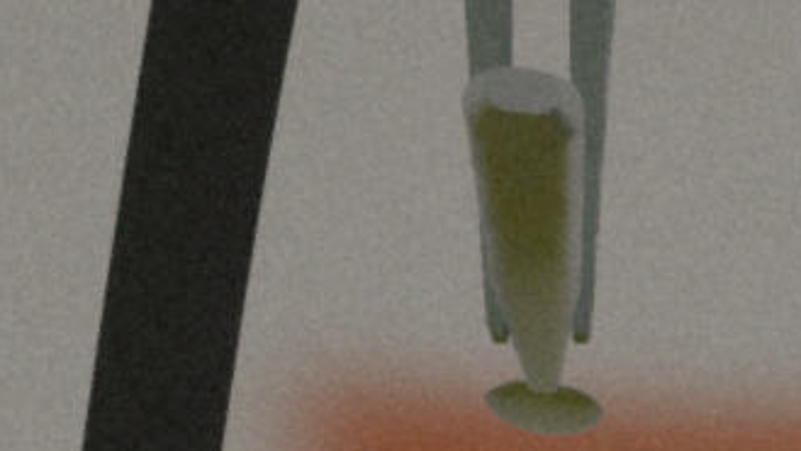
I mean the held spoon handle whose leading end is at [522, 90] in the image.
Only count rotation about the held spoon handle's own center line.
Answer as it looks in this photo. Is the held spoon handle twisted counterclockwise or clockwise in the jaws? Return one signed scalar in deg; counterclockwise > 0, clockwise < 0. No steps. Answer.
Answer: -6
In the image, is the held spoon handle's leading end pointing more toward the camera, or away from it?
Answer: toward
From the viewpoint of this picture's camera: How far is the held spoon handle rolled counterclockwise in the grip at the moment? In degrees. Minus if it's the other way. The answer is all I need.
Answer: -6
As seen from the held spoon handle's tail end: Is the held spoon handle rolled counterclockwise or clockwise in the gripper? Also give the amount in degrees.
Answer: counterclockwise, 6°
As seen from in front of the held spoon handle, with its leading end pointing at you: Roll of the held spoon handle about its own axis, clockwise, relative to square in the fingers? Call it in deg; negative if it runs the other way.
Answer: +6
